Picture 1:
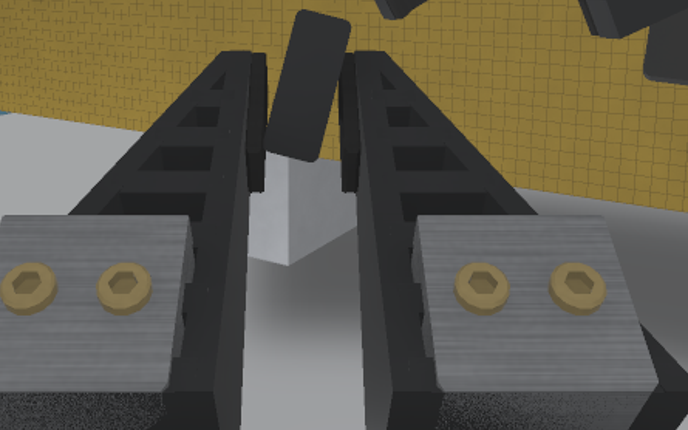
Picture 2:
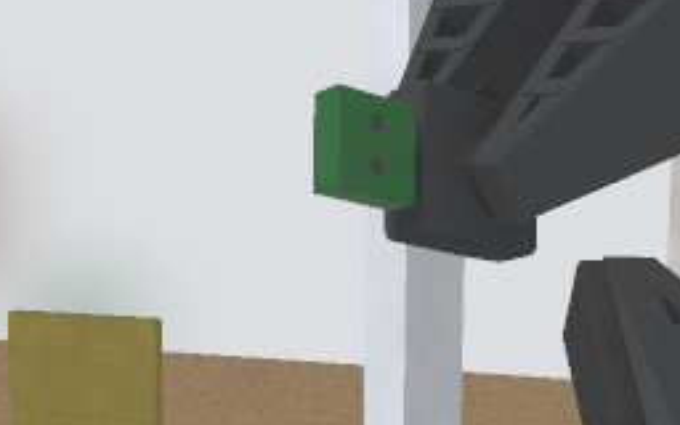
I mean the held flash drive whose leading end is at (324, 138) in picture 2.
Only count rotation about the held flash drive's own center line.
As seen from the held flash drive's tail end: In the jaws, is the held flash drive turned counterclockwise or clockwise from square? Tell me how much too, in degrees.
14° clockwise
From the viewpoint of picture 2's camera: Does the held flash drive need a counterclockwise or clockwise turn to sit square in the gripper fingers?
clockwise
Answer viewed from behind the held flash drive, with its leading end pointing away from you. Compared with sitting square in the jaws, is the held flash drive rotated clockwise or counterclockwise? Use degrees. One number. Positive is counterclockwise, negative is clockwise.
-14
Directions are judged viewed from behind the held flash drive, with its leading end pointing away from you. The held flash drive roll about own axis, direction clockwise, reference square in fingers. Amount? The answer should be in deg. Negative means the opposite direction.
+14
